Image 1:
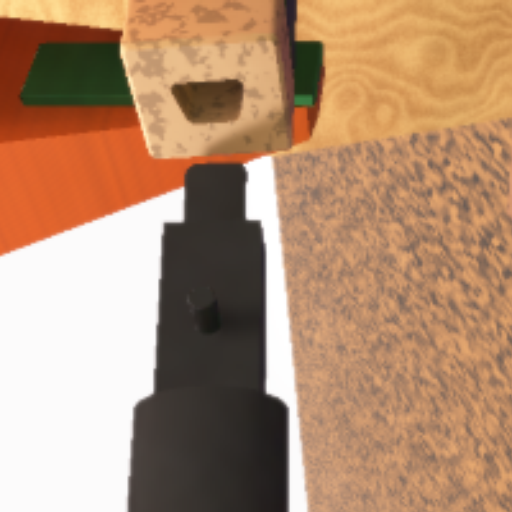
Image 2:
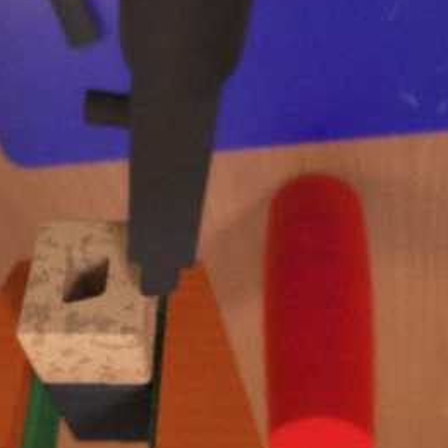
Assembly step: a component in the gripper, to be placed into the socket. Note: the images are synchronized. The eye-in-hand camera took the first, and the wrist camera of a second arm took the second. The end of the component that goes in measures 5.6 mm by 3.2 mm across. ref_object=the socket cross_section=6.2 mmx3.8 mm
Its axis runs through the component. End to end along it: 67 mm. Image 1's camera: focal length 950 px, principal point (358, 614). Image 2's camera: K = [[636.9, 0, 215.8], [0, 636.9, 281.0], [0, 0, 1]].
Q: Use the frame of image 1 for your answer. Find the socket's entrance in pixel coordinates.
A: (210, 102)
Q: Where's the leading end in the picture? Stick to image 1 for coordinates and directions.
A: (218, 173)
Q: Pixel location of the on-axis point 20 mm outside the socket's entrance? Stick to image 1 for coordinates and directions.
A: (194, 272)
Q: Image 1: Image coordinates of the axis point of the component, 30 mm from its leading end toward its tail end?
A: (209, 468)
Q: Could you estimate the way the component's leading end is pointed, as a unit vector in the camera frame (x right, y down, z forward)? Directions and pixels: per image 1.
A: [-0.02, -0.94, 0.33]
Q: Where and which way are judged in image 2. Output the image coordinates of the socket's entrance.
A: (86, 274)
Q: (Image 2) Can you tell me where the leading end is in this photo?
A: (161, 276)
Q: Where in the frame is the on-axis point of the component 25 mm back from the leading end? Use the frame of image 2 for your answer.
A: (184, 18)
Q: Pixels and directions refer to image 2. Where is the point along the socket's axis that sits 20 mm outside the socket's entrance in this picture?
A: (27, 89)
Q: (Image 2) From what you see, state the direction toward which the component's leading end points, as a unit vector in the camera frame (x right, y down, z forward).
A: [-0.12, 0.56, 0.82]
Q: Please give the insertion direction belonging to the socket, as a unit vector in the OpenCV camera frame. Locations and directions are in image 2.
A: [0.02, 0.57, 0.82]
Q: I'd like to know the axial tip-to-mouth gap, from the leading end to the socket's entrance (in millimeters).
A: 0 mm
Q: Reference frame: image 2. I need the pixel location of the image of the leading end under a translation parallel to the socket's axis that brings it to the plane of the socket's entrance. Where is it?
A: (161, 279)
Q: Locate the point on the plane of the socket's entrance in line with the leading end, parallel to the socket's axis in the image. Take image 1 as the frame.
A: (219, 171)
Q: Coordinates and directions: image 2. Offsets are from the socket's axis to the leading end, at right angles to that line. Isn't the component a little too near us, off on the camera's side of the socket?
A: Yes
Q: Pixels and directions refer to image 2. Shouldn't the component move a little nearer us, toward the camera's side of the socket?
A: No
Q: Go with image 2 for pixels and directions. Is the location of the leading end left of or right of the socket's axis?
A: Right
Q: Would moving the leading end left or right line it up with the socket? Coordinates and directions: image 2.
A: Left
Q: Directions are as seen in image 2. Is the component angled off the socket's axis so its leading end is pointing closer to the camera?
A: No
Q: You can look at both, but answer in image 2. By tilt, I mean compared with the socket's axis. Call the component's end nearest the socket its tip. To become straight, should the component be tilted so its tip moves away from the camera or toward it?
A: It should be tilted so its tip moves toward the camera.
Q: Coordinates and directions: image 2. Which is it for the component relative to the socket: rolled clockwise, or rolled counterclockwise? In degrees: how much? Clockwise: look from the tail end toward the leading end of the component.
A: Clockwise, 2.0°
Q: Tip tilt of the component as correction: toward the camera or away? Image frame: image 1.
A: As correction, the tip should be tilted 7.7° away from the camera.
